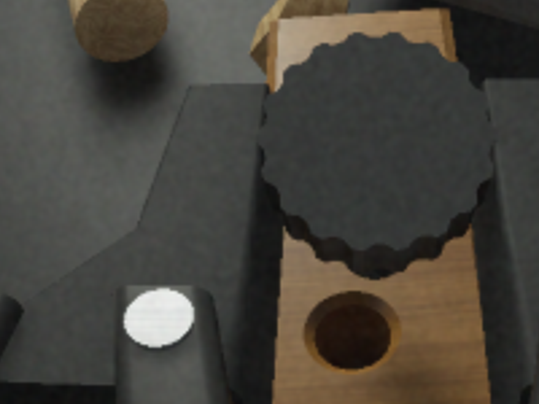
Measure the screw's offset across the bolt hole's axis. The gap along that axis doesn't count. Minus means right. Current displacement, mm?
-3 mm
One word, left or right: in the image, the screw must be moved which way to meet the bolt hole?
left
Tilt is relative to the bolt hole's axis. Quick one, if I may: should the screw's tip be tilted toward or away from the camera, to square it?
Toward
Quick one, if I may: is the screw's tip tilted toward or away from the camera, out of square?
Away
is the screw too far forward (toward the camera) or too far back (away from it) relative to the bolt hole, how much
too far back, 5 mm
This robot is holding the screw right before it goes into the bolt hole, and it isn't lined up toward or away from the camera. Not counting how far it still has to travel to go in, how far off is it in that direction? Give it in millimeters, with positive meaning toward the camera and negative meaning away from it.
-5 mm
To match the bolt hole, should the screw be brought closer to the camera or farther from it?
Closer
